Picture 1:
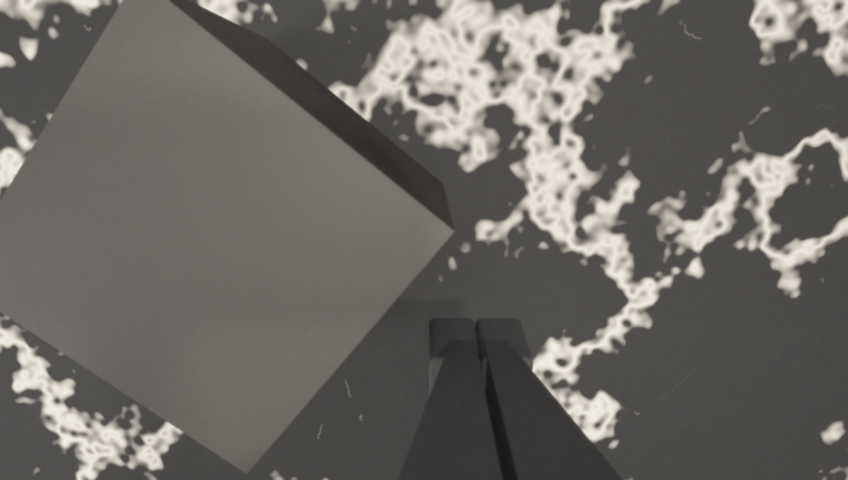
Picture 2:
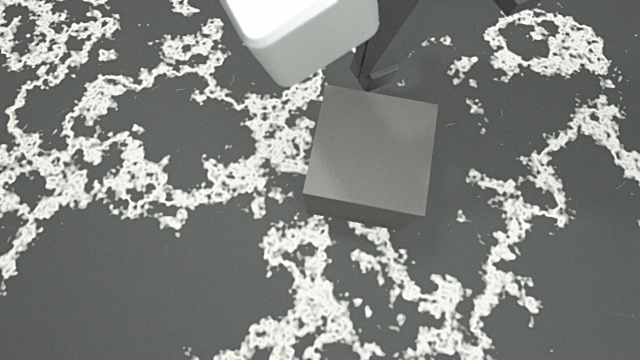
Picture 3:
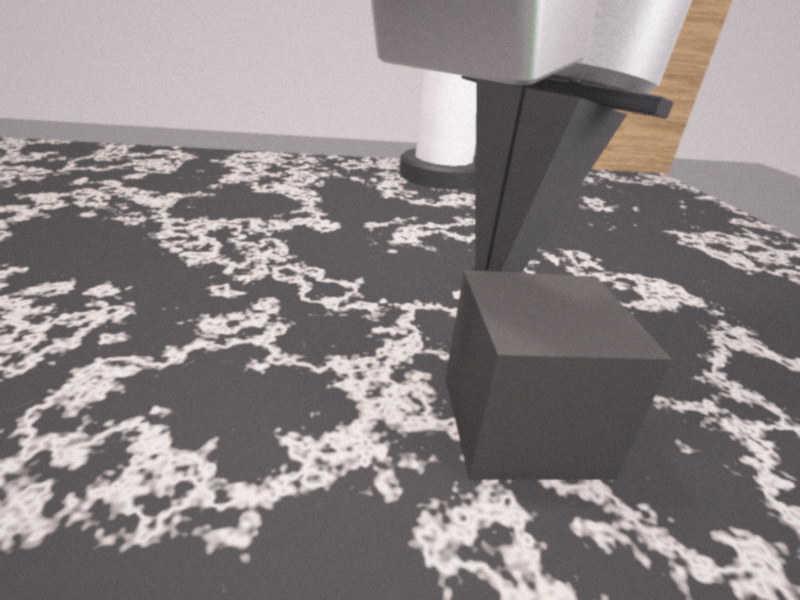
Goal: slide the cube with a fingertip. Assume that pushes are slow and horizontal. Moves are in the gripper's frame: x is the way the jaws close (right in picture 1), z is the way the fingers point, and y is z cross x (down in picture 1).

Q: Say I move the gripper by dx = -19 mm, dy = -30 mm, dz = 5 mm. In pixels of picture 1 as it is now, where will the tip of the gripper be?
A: (384, 215)

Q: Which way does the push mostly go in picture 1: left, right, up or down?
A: up

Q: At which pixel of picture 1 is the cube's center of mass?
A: (259, 219)

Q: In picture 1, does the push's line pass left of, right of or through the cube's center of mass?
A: Right of it

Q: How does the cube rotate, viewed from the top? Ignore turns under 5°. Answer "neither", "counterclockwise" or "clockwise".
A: counterclockwise

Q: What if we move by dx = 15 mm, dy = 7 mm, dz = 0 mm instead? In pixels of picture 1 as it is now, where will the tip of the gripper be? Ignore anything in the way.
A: (539, 380)

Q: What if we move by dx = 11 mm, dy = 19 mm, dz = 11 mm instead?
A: (509, 386)

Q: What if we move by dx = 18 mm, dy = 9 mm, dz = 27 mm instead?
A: (528, 320)
